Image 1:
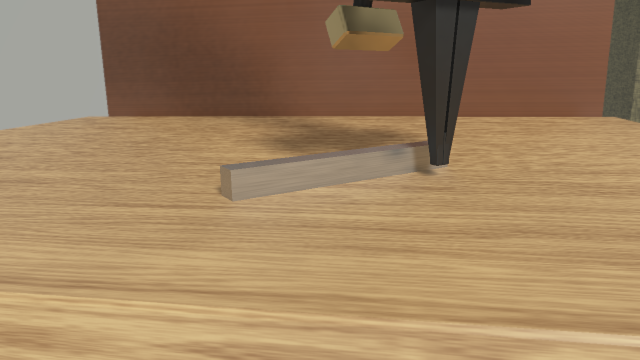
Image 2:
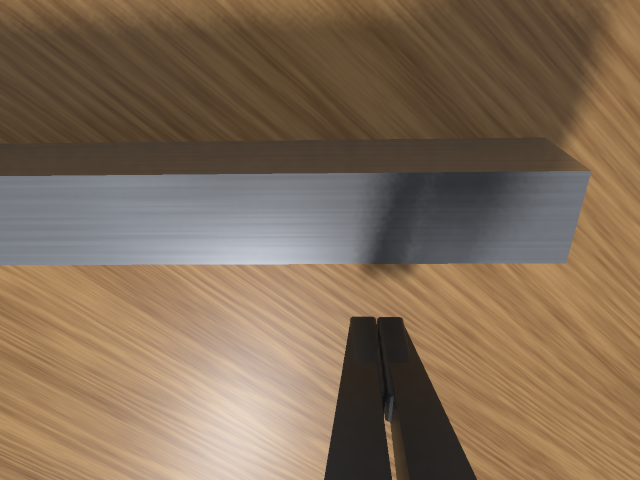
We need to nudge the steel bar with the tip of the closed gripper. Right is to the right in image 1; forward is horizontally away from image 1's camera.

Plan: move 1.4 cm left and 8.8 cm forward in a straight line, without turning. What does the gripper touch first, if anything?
The steel bar
